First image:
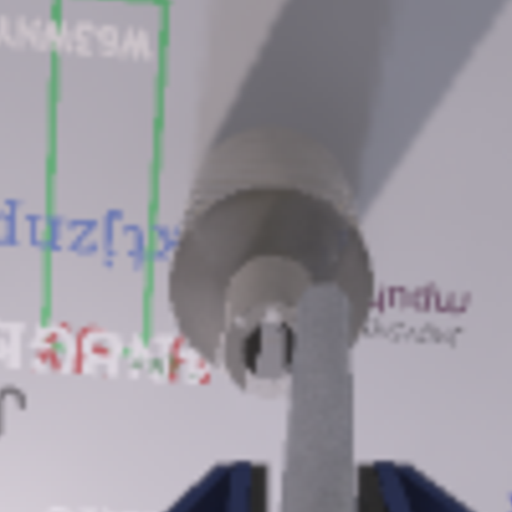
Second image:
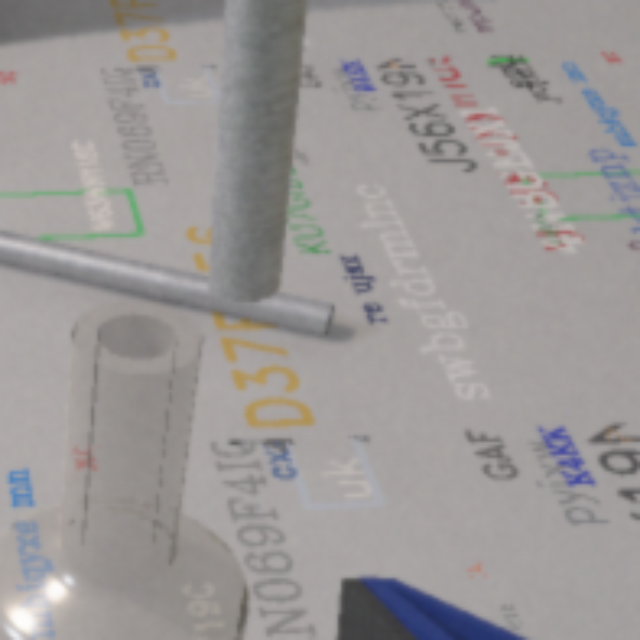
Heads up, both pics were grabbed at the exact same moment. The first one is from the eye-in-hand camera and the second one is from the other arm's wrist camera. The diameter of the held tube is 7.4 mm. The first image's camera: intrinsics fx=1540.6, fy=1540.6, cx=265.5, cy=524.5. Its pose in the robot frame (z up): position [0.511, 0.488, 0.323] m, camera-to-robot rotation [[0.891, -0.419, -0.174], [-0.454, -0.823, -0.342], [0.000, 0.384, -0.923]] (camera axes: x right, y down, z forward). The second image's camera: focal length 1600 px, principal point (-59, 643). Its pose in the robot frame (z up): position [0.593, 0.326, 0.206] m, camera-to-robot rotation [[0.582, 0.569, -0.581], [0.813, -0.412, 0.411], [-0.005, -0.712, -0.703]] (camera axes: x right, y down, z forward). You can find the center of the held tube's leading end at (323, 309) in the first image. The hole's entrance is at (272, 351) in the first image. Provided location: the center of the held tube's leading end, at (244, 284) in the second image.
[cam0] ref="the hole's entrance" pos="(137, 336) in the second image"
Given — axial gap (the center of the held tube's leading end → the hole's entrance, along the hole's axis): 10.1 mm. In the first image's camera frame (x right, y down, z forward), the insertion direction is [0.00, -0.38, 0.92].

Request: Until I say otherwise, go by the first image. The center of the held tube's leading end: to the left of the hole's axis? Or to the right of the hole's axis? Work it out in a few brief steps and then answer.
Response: Leading end at (323, 309), hole at (272, 351)
Gap along the axis ≈ 10.1 mm
Pushed straight in, it lands at (321, 291)
Its miss has a component of 53.1 px right
Scale that way ≈ 6.91 px/mm
Offset = 53.1 / 6.91 = 7.7 mm
=> right
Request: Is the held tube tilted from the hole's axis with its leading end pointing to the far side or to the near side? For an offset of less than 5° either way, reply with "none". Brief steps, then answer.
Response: If it were straight, the held tube would be seen about 15° from end-on
It's seen about 17° from end-on
Its rear end leans 17 - 15 = 2° to the far side, so its leading end points to the near side
=> none
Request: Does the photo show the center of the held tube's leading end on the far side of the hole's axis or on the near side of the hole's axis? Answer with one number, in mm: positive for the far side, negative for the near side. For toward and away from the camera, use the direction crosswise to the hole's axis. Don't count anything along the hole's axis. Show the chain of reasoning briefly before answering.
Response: The first image: leading end at (323, 309), hole at (272, 351)
The second image: leading end at (244, 284), hole at (137, 336)
Let g be the gap along the axis, d the offset away from the first image's camera, and s the offset to the right in the first image
s ≈ 7.7 mm
In the first image it looks -5.6 mm out along the axis: 0.28 g + 0.96 d - 0.06 s = -5.6
In the second image it looks 6.1 mm out along the axis: 0.83 g - 0.2 d - 0.52 s = 6.1
Solving: g = 10.2 mm, d = -8.3 mm
=> -8.3
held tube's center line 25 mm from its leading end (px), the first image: (321, 370)
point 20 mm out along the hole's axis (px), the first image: (272, 393)
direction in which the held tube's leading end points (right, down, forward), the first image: [0.04, -0.43, 0.90]
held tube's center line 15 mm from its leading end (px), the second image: (254, 148)
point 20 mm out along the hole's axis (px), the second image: (152, 170)
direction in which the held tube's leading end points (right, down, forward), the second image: [0.06, 0.74, 0.68]
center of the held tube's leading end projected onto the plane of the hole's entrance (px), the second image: (232, 365)
